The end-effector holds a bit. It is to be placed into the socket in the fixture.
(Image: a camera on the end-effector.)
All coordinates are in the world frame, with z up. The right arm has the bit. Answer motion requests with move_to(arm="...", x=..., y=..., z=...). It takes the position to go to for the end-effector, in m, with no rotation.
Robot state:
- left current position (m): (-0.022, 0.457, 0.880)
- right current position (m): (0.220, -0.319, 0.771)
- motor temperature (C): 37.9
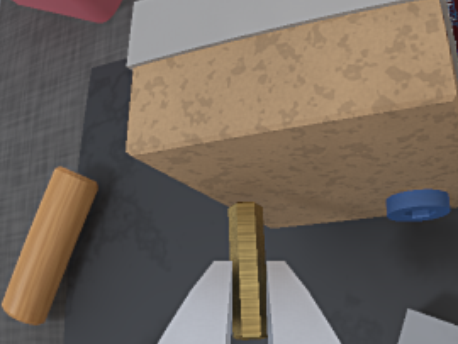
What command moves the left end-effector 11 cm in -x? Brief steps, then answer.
Now at (-0.022, 0.457, 0.880)
Move by (-0.110, 0.000, 0.000)
x: -0.022 - 0.110 = -0.132
y: 0.457 + 0.000 = 0.457
z: 0.880 + 0.000 = 0.880
Answer: move_to(arm="left", x=-0.132, y=0.457, z=0.880)
